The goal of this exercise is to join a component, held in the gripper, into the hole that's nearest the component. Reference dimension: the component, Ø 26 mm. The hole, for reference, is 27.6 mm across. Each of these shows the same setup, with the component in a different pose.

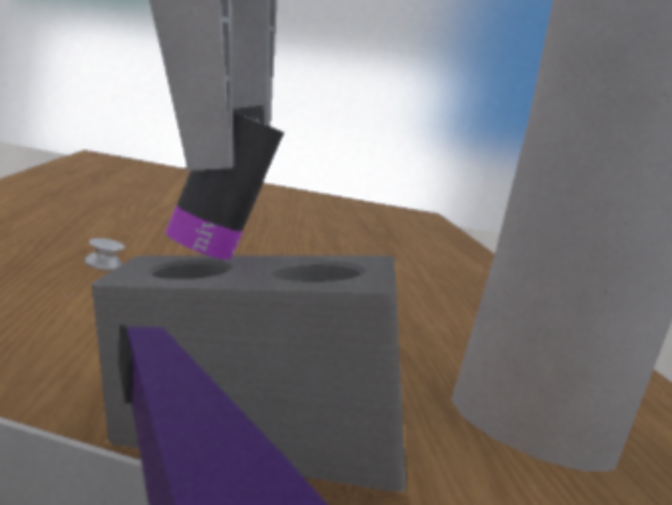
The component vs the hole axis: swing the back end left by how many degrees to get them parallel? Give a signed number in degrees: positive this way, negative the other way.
+26
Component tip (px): (197, 245)
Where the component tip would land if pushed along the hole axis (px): (199, 264)

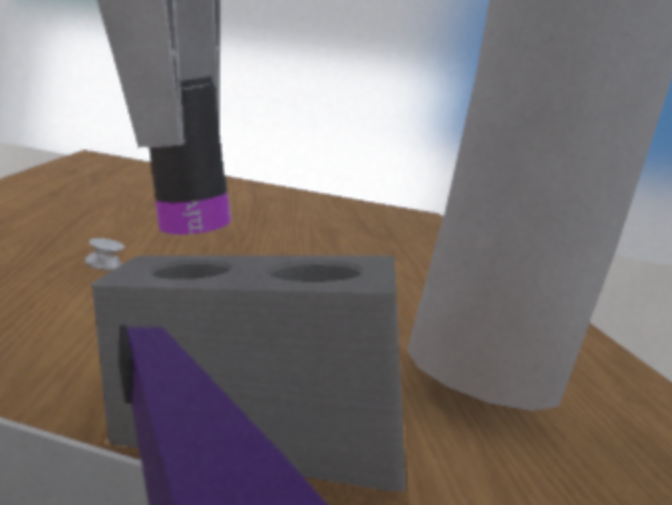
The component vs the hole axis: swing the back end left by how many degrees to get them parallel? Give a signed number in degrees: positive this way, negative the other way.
-2
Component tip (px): (194, 225)
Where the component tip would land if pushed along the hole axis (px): (198, 267)

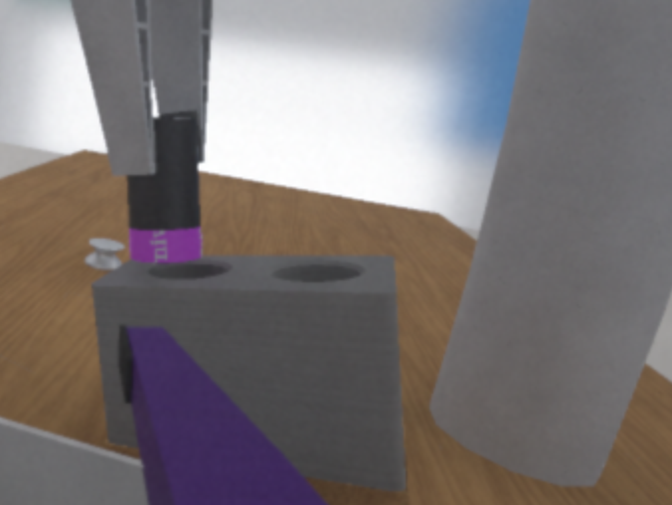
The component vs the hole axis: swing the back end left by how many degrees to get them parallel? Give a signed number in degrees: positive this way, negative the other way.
+3
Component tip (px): (165, 257)
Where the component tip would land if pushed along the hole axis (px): (166, 271)

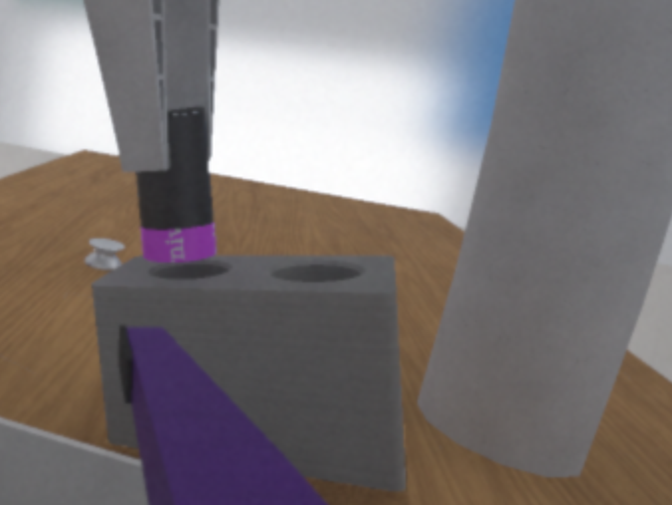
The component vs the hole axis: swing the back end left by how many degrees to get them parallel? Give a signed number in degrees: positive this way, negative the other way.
0
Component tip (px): (179, 255)
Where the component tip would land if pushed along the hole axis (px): (181, 272)
